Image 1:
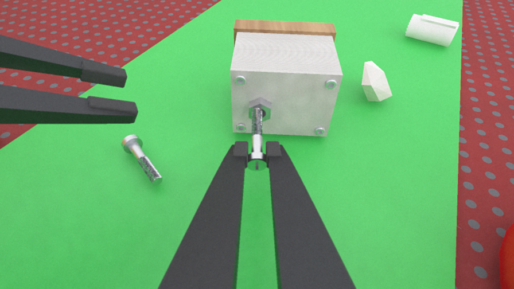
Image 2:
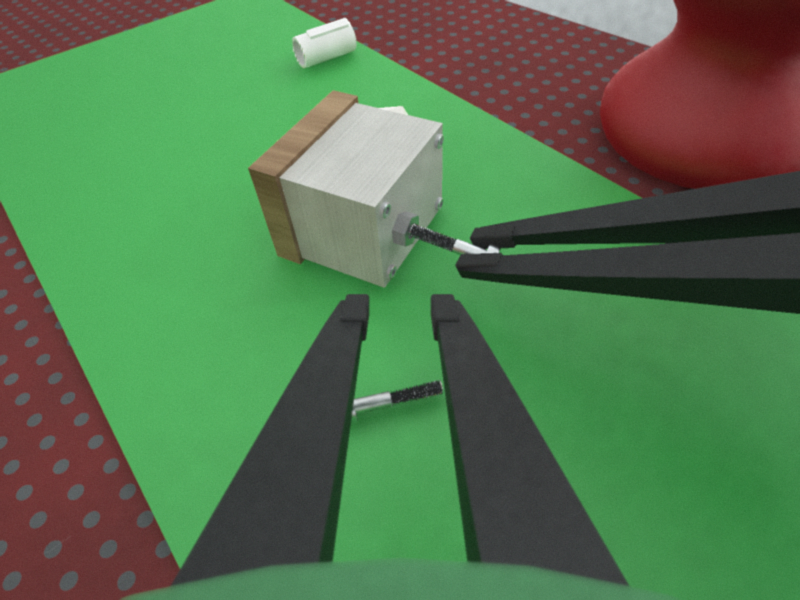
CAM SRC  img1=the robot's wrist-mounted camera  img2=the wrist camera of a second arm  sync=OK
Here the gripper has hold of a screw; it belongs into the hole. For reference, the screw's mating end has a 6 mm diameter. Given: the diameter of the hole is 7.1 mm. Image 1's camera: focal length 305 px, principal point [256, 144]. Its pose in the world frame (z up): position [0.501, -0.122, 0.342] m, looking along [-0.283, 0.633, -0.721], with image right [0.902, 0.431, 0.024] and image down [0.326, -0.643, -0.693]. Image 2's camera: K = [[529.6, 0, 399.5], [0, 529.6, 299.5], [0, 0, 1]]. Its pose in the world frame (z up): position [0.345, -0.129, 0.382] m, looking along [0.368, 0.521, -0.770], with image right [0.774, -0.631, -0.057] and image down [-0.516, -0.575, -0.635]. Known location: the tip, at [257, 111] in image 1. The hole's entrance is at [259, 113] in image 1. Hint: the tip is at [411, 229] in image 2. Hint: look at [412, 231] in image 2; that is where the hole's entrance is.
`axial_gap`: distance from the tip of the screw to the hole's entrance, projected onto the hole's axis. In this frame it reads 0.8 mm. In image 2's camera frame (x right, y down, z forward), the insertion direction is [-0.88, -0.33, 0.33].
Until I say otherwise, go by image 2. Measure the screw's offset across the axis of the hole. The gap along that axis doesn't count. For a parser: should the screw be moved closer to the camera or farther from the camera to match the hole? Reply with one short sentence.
It should be moved farther from the camera.

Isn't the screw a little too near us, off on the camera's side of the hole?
Yes

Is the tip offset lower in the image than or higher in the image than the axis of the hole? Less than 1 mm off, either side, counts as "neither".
neither

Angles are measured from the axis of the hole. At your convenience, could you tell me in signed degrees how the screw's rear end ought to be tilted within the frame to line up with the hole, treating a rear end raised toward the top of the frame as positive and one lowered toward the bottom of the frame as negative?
+3°

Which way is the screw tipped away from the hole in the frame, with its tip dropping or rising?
rising

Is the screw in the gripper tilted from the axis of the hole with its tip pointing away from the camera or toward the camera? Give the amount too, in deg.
toward, 6°

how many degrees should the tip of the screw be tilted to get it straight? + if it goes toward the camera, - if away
-6°
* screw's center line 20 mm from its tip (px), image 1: [257, 138]
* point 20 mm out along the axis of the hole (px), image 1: [258, 137]
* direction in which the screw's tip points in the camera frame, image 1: [0.00, -0.79, 0.61]
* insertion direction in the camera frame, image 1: [0.04, -0.72, 0.69]
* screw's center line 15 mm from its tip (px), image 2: [445, 242]
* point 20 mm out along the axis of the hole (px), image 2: [455, 244]
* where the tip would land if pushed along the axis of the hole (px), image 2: [410, 229]
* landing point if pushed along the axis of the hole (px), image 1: [257, 110]

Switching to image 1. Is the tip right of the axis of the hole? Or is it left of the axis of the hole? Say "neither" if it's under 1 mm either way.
left
